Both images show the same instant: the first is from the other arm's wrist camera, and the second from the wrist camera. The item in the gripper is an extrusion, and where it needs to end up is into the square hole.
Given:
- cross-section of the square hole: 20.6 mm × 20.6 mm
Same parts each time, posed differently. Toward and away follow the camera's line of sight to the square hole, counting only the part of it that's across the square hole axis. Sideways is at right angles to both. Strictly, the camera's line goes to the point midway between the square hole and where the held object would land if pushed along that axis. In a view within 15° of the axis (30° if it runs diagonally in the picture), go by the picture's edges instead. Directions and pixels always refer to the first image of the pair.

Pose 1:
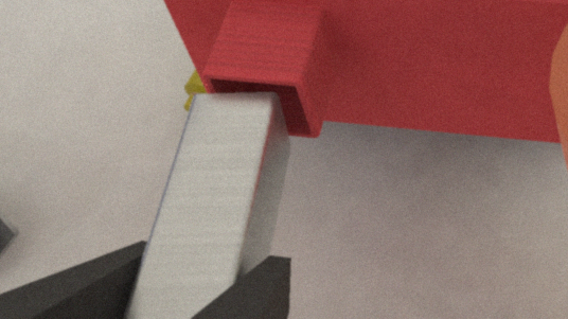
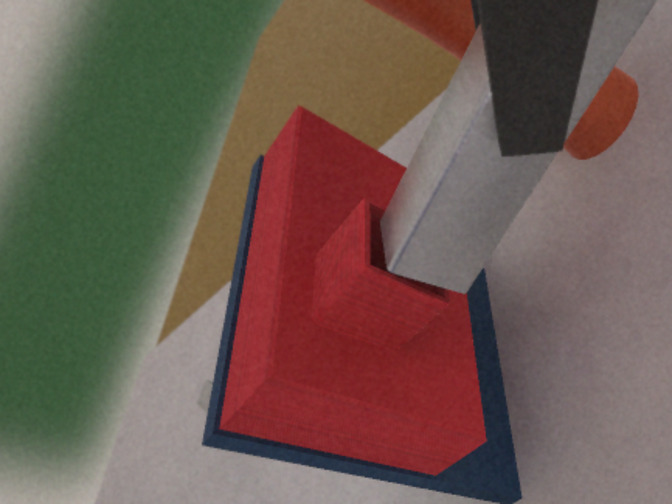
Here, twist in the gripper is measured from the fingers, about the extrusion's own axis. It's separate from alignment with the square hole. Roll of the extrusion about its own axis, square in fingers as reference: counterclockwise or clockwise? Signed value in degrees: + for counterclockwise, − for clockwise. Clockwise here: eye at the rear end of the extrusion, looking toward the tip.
+1
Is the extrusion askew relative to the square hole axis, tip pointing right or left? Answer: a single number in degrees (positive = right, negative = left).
-4

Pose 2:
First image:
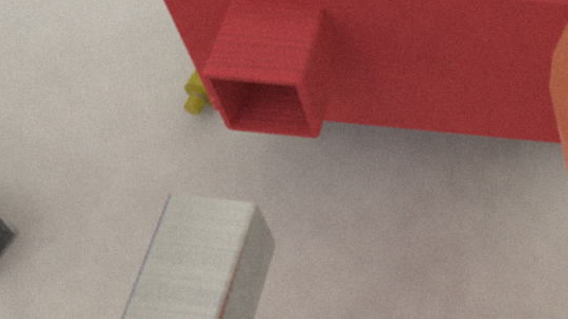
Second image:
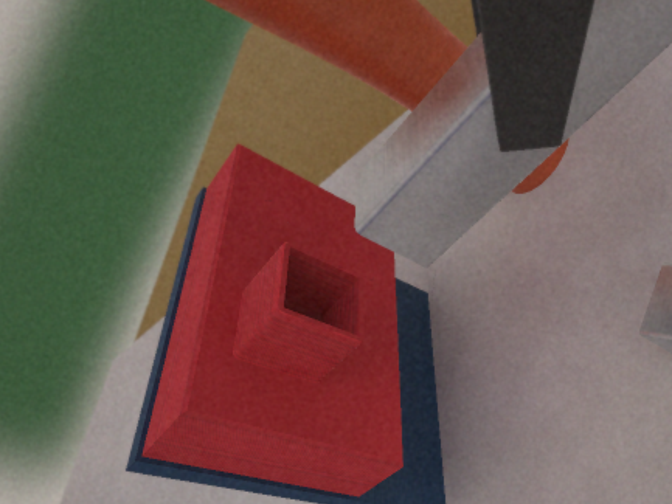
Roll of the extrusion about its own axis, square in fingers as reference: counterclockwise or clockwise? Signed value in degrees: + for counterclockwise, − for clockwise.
0
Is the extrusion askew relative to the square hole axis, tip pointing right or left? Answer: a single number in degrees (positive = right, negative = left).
0

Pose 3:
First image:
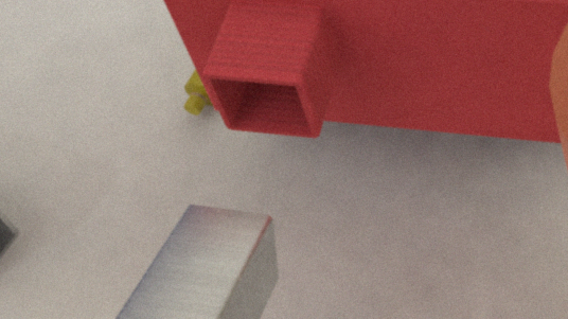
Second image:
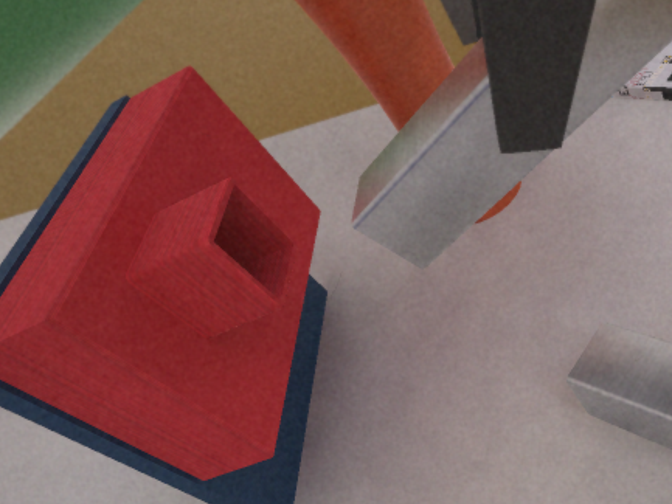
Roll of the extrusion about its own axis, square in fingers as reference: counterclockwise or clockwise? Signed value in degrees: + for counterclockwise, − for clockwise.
-7
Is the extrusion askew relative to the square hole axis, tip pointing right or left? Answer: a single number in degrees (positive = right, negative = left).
+8

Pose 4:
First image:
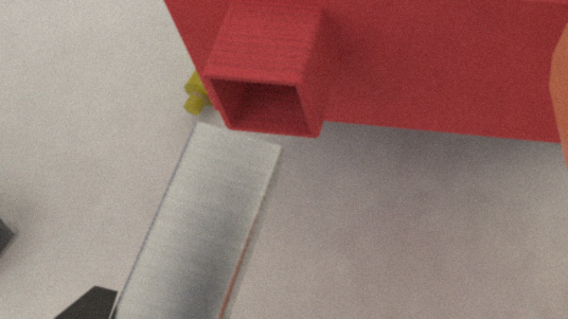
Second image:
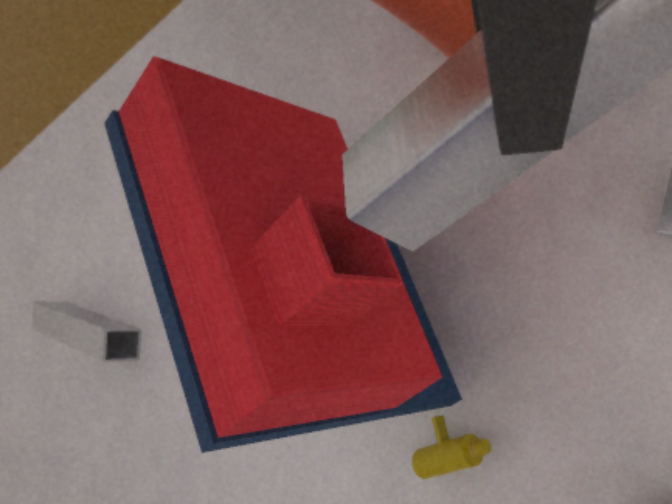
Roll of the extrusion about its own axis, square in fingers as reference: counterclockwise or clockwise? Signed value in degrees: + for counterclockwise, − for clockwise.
+8
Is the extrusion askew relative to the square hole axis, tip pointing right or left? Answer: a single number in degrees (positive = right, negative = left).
+2
